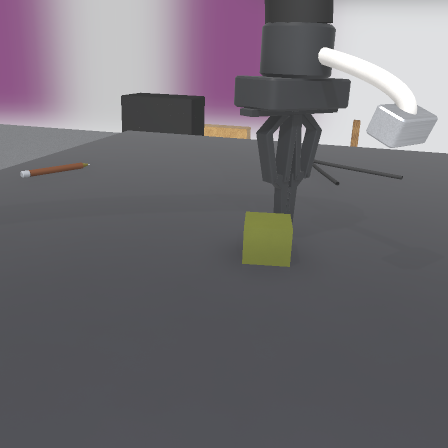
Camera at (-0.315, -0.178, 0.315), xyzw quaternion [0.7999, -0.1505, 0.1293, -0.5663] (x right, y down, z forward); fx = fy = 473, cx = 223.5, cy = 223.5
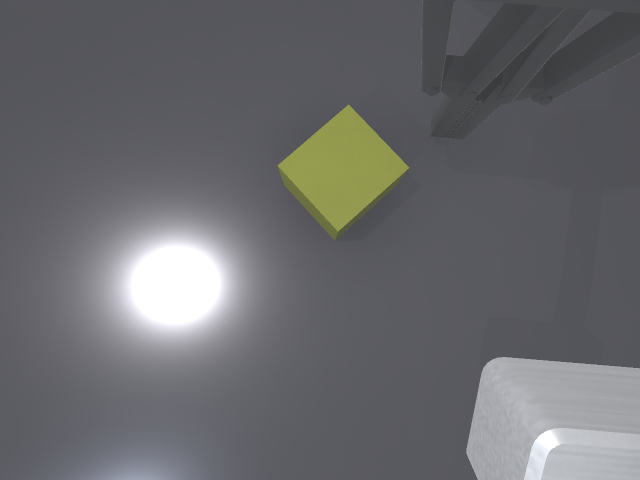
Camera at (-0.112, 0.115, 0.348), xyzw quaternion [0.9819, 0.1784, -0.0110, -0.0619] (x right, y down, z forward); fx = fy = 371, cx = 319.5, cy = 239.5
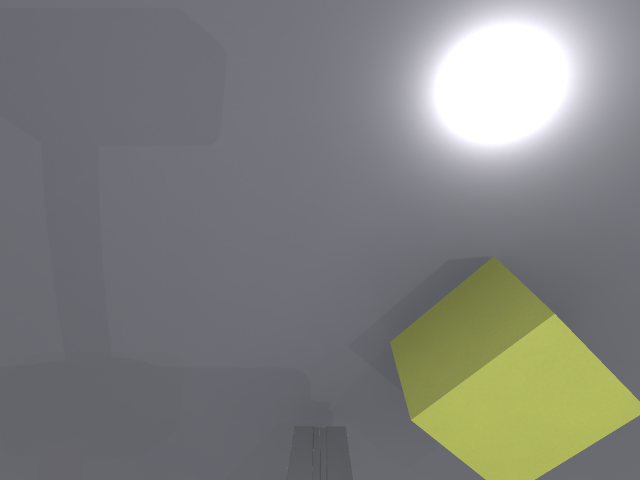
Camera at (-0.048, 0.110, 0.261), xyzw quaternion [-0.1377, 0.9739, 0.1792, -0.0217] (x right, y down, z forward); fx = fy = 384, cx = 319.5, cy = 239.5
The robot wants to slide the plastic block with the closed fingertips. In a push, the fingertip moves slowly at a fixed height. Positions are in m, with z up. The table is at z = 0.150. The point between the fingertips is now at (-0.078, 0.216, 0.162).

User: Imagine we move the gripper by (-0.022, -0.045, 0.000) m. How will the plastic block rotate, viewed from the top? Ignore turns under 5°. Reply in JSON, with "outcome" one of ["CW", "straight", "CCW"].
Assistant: {"outcome": "CW"}

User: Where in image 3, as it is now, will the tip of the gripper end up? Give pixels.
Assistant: (429, 349)

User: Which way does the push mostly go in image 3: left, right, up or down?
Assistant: right

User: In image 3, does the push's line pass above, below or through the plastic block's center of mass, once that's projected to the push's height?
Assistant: Above it
